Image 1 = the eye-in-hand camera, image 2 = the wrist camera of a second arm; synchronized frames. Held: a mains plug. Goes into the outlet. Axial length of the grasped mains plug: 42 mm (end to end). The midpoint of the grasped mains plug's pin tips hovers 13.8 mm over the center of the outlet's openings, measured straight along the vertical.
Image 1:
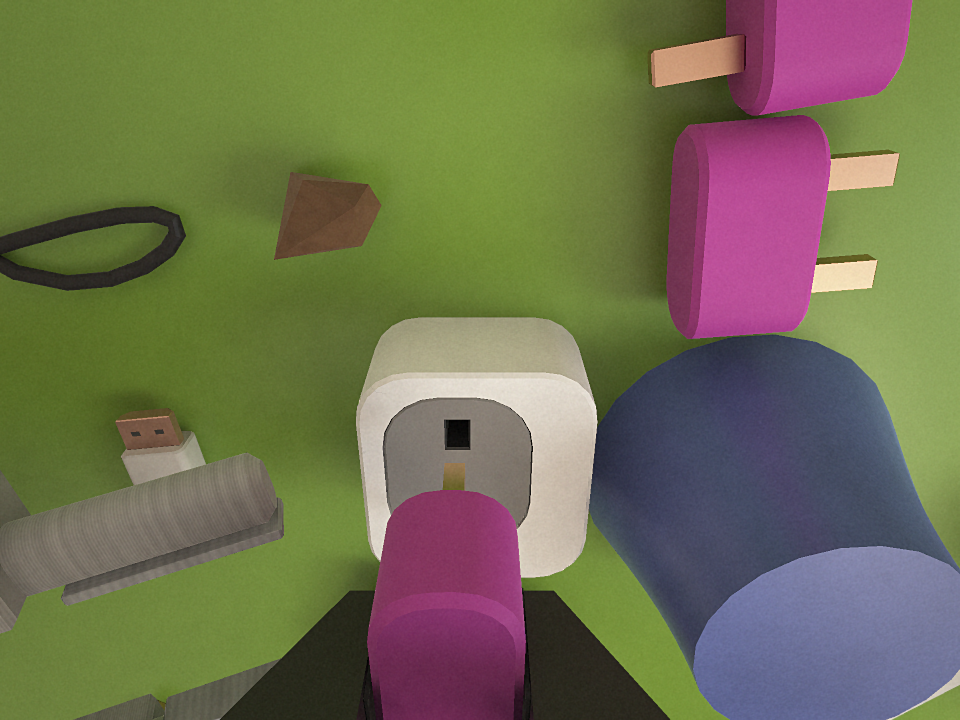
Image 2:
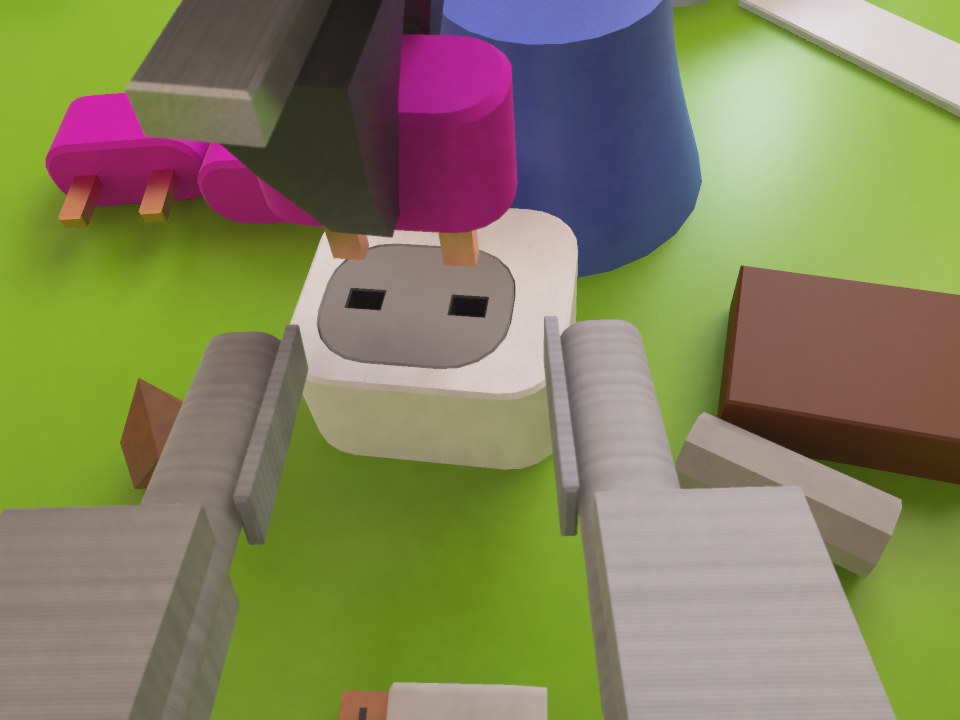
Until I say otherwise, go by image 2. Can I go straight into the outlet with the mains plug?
Yes. It's lined up and straight, so slide it straight in.
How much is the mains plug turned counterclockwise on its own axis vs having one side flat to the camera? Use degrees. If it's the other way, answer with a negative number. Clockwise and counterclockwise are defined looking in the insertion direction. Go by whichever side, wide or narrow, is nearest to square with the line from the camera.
-21
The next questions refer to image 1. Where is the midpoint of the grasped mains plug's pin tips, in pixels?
(456, 517)
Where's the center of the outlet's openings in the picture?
(458, 475)
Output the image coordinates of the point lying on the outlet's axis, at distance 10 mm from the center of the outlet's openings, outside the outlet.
(456, 505)
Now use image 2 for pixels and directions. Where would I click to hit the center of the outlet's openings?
(416, 302)
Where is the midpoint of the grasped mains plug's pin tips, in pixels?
(406, 256)
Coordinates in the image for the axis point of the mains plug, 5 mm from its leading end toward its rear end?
(402, 238)
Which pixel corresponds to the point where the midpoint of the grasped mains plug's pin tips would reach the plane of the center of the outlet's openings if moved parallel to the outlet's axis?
(416, 302)
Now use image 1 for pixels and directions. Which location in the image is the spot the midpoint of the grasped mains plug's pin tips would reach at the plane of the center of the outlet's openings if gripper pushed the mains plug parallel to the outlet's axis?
(458, 475)
